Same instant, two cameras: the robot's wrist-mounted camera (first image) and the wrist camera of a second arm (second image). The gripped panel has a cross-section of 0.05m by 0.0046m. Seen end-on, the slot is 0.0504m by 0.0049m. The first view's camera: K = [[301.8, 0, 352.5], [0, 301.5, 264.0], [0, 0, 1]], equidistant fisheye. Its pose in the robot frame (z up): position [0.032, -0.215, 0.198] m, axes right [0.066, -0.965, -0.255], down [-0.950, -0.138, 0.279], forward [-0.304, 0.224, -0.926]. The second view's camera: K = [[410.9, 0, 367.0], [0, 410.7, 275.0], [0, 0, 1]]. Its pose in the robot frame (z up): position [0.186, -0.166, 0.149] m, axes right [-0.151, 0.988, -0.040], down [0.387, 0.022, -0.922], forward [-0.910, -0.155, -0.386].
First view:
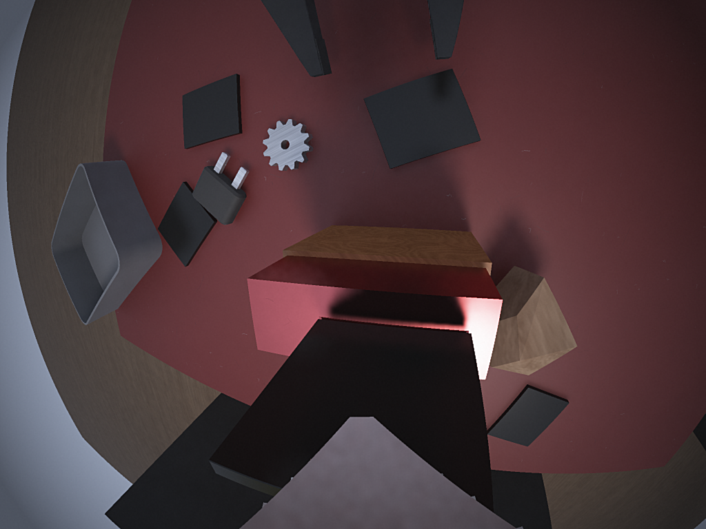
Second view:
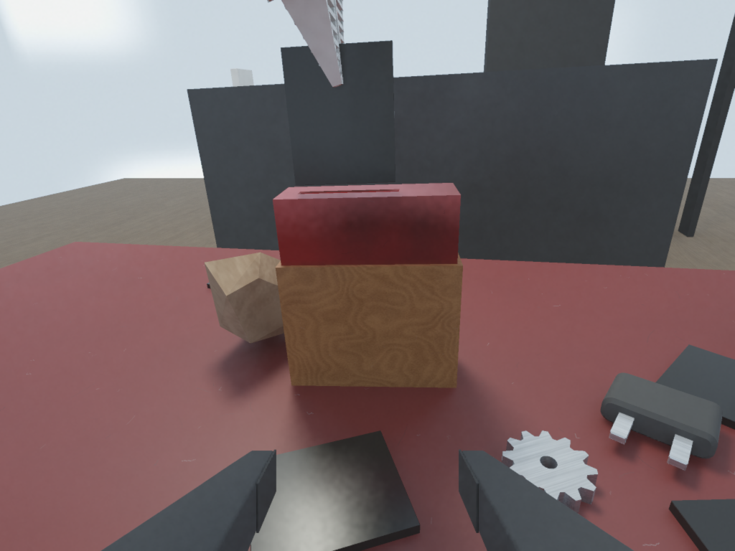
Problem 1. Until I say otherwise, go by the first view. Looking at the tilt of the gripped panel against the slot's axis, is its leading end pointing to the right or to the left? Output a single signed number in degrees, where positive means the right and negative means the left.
-1

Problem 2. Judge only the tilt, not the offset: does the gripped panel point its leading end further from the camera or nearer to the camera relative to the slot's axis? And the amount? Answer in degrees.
1° nearer

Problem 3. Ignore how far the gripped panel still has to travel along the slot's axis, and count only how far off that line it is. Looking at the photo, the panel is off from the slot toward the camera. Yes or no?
Yes

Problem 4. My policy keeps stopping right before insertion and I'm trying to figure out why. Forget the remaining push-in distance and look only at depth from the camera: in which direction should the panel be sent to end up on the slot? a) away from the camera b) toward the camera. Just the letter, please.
a

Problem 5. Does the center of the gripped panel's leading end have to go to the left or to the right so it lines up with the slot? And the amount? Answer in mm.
0.4 mm left
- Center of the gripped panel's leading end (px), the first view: (392,332)
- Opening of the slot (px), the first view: (391,332)
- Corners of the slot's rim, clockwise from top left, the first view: (320,318), (466,332), (464,345), (321,330)
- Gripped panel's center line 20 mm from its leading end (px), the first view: (382,370)
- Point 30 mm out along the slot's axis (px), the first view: (374,388)
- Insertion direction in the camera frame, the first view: [0.25, -0.28, 0.93]
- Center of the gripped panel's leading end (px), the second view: (345,183)
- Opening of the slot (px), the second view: (348,191)
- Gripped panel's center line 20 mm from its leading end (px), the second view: (342,141)
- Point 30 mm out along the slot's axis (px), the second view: (344,129)
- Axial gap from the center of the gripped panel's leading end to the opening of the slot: 4.7 mm
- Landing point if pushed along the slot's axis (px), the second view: (346,192)
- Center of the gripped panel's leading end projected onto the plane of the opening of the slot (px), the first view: (394,326)

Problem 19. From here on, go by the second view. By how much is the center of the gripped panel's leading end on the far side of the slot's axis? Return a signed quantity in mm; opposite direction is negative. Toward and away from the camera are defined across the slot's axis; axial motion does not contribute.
-2.5

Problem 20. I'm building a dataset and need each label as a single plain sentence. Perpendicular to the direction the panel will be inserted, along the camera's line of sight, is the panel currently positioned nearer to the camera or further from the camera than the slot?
It is positioned nearer to the camera.

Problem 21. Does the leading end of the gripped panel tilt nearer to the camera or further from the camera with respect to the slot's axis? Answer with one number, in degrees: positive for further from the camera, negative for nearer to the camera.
-1

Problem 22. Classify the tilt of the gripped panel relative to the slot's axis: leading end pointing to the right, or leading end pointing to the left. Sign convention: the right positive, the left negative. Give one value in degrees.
0
